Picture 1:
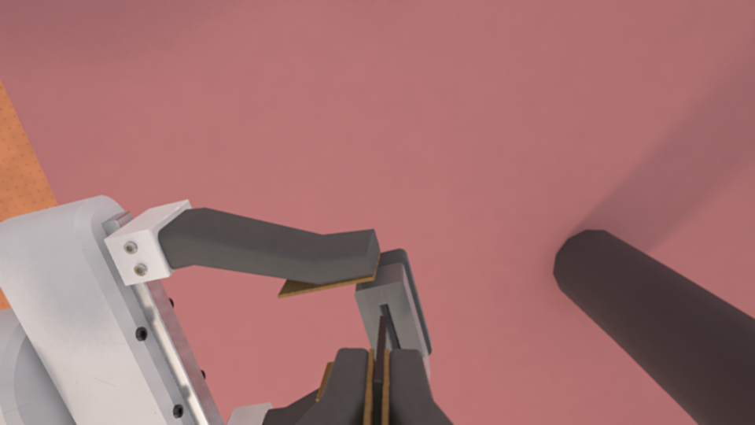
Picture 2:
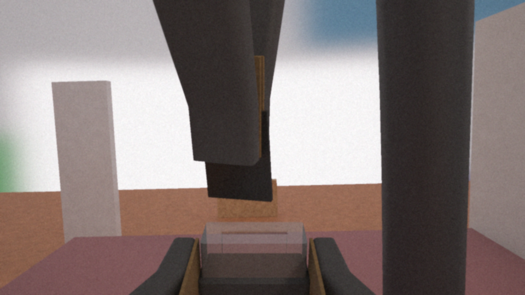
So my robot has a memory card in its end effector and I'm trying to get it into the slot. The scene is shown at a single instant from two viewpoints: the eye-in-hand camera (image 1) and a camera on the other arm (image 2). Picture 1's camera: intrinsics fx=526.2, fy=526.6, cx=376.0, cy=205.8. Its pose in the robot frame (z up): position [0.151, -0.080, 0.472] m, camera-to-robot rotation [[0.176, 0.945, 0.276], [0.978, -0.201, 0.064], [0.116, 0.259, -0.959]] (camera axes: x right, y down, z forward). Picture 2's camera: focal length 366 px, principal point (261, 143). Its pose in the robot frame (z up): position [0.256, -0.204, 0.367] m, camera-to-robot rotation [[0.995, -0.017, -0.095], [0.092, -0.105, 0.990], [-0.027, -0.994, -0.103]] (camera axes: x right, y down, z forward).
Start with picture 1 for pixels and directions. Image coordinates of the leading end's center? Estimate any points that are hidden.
(382, 351)
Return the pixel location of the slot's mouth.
(393, 337)
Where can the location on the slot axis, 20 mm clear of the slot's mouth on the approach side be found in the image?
(393, 376)
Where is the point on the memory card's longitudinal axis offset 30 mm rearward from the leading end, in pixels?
(377, 419)
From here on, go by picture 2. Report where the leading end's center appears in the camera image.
(239, 198)
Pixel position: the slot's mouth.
(254, 232)
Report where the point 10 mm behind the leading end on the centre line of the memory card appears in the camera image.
(237, 172)
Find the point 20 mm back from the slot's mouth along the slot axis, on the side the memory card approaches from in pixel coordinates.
(253, 182)
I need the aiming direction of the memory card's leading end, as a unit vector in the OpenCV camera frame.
[0.06, 0.96, 0.27]
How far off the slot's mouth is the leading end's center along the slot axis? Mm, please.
14 mm
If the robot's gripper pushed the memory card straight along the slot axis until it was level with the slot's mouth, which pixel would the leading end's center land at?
(240, 234)
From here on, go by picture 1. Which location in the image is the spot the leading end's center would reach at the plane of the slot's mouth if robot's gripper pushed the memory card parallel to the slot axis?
(383, 325)
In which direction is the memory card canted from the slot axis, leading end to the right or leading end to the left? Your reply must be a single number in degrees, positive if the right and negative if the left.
1
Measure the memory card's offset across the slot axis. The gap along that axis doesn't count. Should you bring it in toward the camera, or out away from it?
Out away from it
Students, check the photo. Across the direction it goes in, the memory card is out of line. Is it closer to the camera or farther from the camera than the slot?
Closer
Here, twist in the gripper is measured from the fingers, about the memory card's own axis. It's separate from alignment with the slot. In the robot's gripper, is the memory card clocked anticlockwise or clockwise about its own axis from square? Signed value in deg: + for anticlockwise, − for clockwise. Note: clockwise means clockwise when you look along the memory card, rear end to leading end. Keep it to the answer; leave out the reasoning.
-1
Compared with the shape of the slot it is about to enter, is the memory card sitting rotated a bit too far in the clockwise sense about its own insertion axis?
Yes
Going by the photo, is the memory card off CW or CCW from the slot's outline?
It's off 17° CW.
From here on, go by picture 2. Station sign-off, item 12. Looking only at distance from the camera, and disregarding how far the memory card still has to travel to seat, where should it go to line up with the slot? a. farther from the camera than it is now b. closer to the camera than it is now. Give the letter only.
a
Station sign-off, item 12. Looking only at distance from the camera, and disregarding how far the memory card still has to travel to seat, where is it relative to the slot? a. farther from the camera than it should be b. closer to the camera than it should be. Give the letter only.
b
